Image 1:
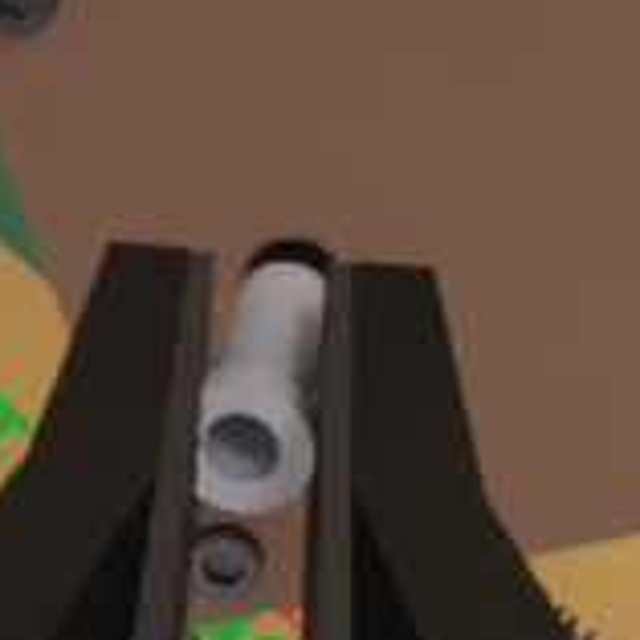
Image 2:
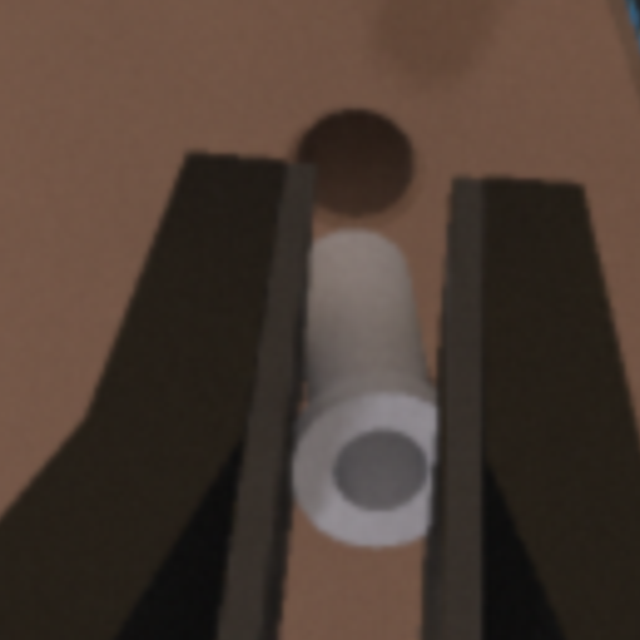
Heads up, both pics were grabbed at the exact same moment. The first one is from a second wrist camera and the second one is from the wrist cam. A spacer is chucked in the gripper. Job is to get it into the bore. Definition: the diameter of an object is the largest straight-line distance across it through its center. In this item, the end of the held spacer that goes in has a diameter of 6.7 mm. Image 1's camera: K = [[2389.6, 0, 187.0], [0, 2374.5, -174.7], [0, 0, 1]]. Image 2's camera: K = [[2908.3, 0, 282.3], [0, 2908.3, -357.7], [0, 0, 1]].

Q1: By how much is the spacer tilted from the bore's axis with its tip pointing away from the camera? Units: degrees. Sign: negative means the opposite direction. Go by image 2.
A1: -0.5
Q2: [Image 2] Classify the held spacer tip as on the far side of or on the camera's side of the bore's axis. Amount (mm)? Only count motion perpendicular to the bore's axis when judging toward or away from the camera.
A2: Far side, 2.8 mm
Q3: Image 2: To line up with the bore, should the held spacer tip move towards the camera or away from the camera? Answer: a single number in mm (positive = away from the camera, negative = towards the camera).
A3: -2.8
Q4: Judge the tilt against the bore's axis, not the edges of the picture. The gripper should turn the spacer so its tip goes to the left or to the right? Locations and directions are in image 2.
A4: So the tip goes to the right.
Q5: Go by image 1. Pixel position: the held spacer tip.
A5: (287, 306)
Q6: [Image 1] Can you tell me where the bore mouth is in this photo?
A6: (292, 286)
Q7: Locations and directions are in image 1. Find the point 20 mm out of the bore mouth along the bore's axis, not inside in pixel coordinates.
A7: (268, 433)
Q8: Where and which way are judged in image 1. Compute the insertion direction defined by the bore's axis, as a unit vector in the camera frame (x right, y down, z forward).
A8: [0.12, -0.29, 0.95]
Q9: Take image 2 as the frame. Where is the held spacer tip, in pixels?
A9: (351, 282)
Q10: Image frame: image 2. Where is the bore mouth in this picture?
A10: (355, 168)
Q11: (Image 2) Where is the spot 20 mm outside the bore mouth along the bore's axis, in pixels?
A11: (357, 348)
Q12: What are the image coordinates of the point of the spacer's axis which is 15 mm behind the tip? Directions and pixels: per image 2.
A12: (374, 431)
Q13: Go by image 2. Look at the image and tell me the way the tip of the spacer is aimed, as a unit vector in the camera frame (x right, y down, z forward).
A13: [-0.06, -0.31, 0.95]
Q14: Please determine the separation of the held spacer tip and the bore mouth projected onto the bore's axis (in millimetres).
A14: 8.3 mm
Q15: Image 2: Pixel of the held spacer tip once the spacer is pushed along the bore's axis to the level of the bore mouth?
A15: (350, 211)
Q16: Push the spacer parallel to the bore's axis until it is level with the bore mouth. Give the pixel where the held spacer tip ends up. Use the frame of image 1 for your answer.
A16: (296, 251)
